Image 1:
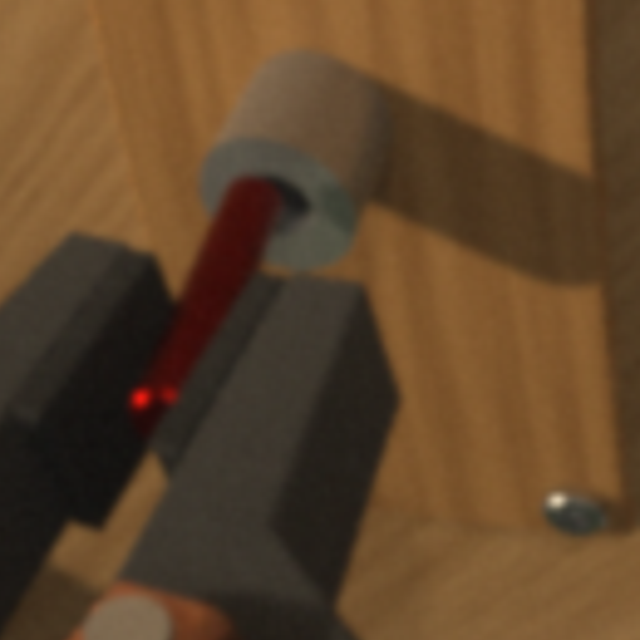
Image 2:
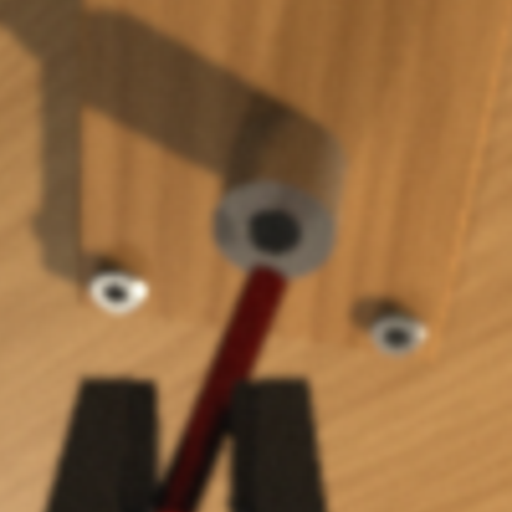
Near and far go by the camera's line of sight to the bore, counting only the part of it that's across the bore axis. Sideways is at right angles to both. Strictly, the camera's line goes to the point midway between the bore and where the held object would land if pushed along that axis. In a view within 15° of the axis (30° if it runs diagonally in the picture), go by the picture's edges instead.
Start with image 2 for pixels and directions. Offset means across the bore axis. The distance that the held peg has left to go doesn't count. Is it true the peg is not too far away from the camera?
No
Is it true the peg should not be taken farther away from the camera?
Yes
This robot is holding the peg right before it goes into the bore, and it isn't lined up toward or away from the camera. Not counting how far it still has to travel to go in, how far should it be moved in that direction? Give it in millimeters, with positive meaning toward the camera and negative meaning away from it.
+3 mm
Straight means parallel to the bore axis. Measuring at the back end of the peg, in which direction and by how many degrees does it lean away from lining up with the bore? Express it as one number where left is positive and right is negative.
+9°
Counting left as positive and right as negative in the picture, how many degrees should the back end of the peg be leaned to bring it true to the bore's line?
-9°
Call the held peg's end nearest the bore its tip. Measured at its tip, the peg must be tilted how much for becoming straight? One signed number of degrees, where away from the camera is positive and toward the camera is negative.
+14°
